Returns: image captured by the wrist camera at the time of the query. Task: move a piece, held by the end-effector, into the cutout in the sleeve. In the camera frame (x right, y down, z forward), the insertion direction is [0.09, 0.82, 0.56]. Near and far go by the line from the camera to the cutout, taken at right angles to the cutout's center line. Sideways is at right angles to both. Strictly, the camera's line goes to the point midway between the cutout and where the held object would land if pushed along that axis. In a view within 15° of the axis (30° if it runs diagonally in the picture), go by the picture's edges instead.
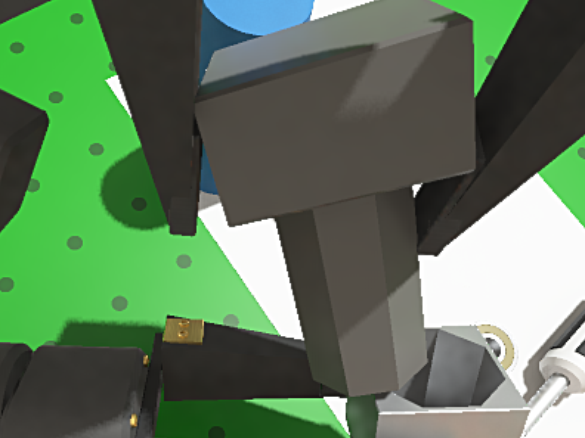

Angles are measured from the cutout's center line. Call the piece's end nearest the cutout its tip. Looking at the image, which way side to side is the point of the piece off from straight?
Right
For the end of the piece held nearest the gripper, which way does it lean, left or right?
left
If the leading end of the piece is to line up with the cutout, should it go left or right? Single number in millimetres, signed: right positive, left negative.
22.0
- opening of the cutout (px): (431, 364)
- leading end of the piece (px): (365, 358)
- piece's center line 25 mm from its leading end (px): (356, 301)
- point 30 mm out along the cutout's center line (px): (445, 293)
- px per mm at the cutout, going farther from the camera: 1.7
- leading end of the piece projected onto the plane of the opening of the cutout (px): (364, 366)
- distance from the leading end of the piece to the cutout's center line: 23.1 mm
